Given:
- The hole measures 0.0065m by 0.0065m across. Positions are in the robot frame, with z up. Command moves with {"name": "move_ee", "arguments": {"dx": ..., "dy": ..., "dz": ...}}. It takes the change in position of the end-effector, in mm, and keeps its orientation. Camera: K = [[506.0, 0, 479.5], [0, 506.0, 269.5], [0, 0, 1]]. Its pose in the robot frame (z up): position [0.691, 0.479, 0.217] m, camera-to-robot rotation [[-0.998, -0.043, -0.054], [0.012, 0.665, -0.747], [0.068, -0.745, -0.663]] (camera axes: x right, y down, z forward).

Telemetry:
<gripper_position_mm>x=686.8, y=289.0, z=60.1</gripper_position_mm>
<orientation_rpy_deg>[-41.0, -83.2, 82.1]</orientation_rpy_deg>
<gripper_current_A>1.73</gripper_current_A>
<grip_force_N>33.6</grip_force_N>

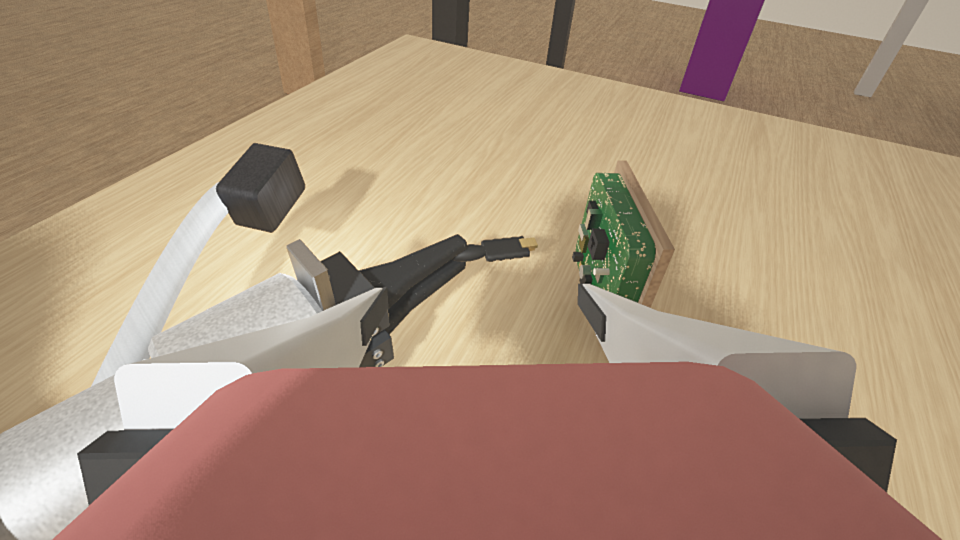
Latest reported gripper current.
1.73 A
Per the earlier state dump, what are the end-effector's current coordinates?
x=686.8, y=289.0, z=60.1
